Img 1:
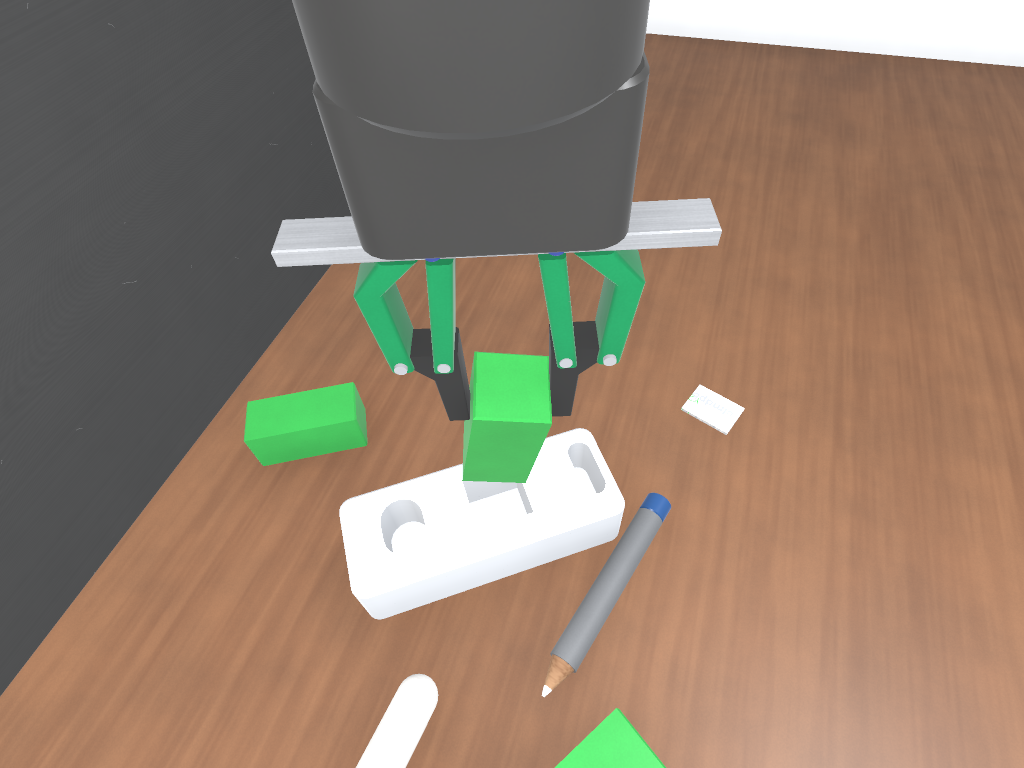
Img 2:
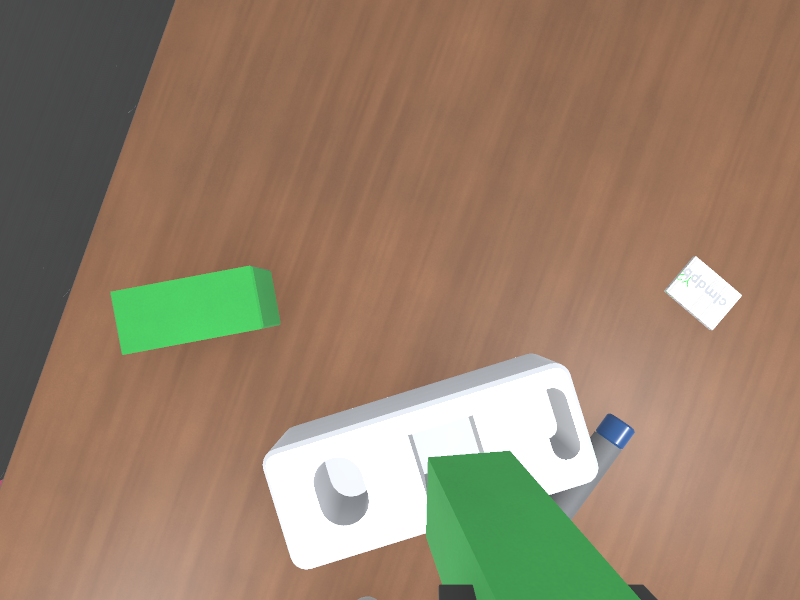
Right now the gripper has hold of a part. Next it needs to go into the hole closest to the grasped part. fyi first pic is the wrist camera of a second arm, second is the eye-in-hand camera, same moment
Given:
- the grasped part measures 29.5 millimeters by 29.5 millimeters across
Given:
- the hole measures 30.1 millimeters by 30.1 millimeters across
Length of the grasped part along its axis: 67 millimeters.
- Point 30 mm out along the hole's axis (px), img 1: (492, 467)
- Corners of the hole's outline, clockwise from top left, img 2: (407, 435), (472, 415), (492, 480), (428, 500)

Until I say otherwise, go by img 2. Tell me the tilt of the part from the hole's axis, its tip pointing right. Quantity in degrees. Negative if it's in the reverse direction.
-7

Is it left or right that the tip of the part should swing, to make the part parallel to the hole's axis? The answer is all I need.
Right
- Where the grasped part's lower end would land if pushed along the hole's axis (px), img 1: (499, 491)
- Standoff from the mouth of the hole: 39.3 mm
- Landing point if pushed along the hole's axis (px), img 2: (453, 451)

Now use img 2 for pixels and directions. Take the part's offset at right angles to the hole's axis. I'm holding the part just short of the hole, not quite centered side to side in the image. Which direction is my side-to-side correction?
Leftward.

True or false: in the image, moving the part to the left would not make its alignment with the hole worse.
True
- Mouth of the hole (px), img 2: (450, 457)
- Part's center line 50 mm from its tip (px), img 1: (507, 405)

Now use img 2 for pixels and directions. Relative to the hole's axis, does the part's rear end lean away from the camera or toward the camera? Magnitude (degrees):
Away, 11°

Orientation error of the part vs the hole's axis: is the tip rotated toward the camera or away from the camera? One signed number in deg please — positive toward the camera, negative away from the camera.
11
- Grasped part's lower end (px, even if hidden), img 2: (467, 492)
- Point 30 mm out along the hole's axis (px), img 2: (460, 487)

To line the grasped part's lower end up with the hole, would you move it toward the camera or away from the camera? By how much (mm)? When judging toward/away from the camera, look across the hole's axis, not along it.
Away, 2.1 mm
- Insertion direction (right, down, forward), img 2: [0.00, 0.00, 1.00]
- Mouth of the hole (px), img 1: (497, 496)

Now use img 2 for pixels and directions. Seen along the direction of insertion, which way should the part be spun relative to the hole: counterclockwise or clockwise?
It should be spun counterclockwise.

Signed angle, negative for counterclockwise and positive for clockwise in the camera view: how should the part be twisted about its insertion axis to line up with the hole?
-17°
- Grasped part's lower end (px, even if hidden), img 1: (494, 453)
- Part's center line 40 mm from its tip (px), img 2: (518, 583)

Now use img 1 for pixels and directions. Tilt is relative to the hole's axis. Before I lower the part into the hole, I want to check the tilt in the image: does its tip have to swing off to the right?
Yes

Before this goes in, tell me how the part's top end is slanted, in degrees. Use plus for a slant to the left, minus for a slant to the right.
-9°
